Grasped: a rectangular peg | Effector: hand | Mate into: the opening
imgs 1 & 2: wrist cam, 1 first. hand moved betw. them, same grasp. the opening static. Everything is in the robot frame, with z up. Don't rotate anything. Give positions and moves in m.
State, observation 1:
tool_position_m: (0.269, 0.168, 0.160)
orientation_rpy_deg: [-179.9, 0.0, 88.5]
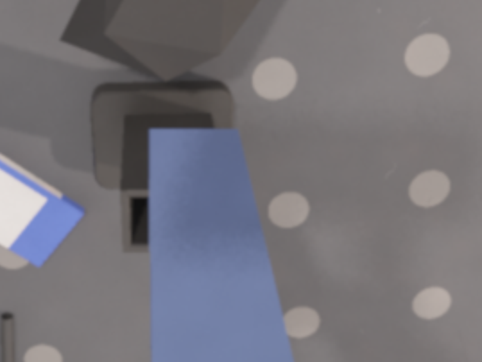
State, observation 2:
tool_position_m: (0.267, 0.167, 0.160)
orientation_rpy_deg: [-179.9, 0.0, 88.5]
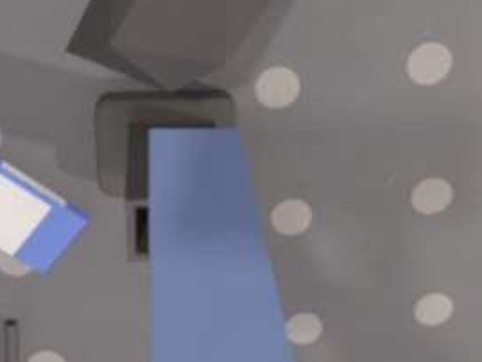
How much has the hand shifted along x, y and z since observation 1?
(-0.002, -0.001, 0.000)
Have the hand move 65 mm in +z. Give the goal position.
(0.267, 0.167, 0.225)
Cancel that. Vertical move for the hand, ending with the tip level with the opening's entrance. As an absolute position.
(0.267, 0.167, 0.160)
